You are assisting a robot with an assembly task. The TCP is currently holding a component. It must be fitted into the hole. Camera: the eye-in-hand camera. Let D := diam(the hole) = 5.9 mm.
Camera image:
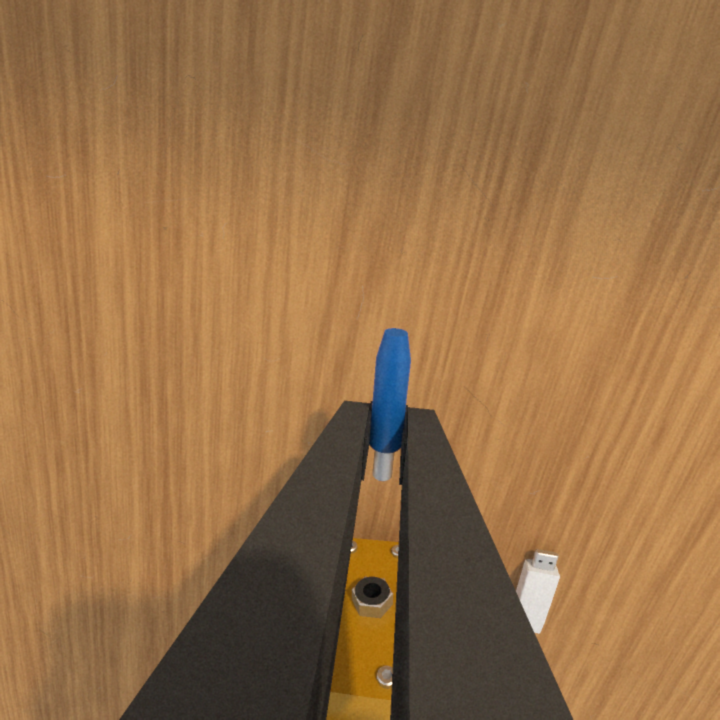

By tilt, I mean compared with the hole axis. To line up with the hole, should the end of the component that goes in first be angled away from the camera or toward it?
toward
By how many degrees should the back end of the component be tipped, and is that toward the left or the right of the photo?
5°, toward the left.
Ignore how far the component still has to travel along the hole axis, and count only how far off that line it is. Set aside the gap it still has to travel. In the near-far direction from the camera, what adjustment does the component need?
Move it farther from the camera.
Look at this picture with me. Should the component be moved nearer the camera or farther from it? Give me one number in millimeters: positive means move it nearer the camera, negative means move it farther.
-1.1 mm
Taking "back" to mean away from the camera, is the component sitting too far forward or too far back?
too far forward
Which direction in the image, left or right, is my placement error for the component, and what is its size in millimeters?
Right, 3.1 mm
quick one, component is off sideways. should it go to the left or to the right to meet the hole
to the left
